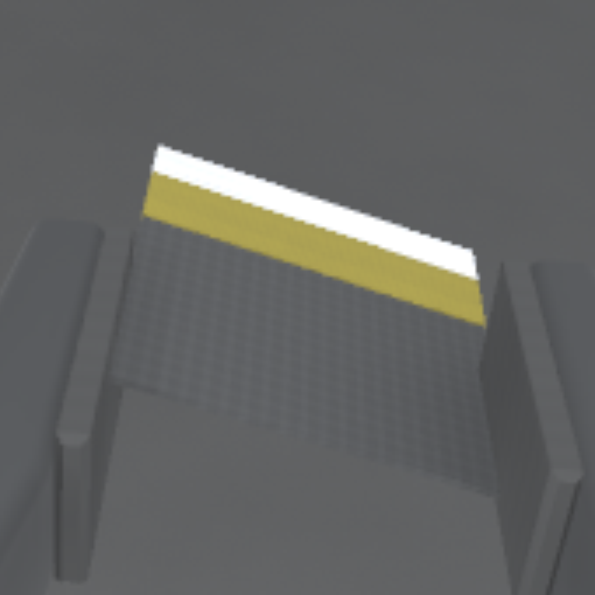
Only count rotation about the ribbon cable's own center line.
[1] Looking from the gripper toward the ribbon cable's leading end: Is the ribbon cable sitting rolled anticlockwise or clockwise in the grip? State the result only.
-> clockwise
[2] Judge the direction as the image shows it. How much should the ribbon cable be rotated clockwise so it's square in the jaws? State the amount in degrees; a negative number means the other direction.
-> -15
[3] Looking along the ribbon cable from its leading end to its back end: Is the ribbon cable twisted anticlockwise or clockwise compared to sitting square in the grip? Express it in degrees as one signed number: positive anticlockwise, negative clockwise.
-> 15
